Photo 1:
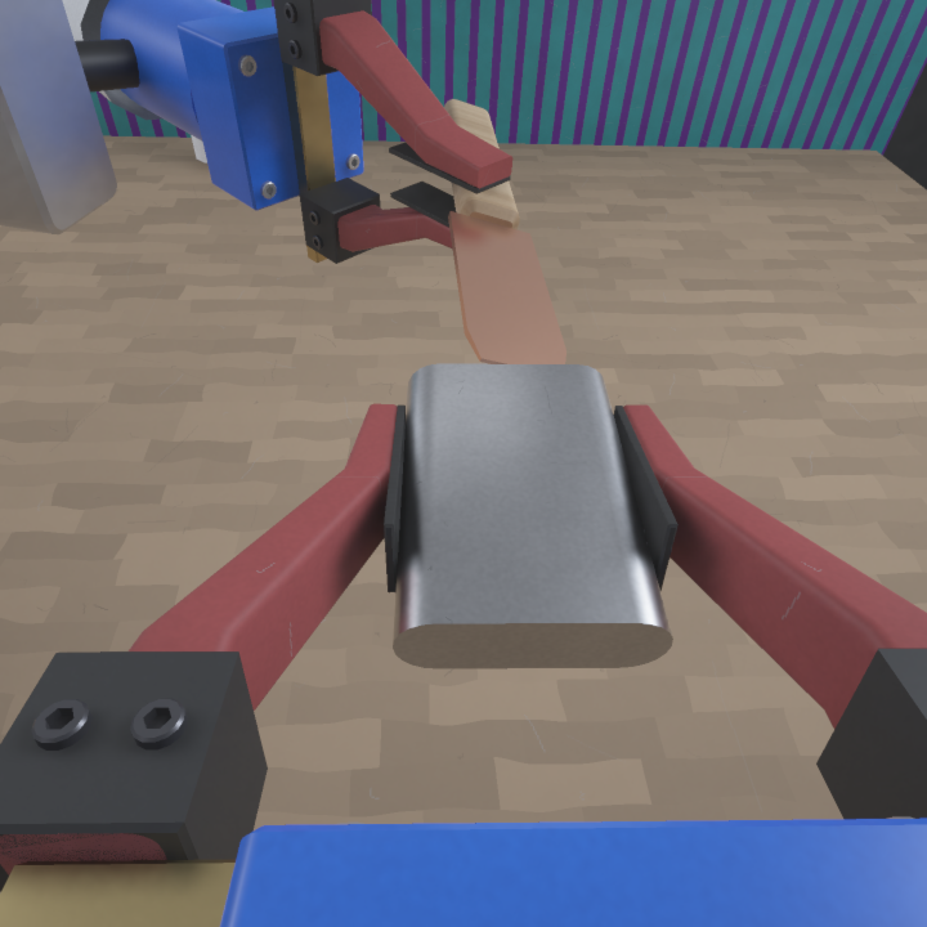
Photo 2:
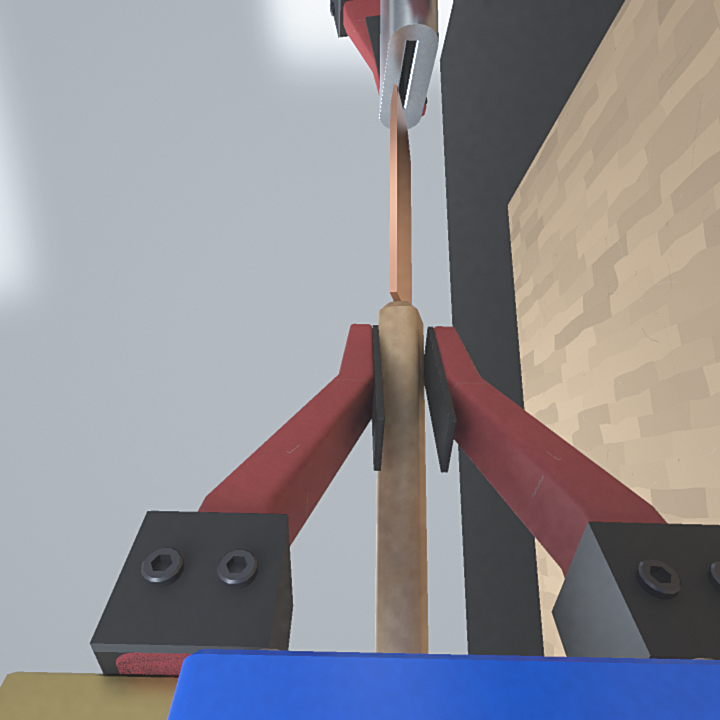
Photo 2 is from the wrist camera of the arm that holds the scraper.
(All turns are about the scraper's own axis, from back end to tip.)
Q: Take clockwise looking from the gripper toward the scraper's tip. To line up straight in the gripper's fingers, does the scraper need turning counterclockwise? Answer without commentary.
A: No
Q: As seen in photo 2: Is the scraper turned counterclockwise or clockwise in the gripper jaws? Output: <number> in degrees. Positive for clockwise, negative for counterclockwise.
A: -16
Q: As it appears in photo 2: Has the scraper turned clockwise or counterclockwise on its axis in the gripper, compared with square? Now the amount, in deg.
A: Counterclockwise, 16 deg
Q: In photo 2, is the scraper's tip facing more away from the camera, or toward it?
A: Away
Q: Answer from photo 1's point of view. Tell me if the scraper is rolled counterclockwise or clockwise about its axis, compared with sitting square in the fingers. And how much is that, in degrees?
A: Clockwise, 16 deg
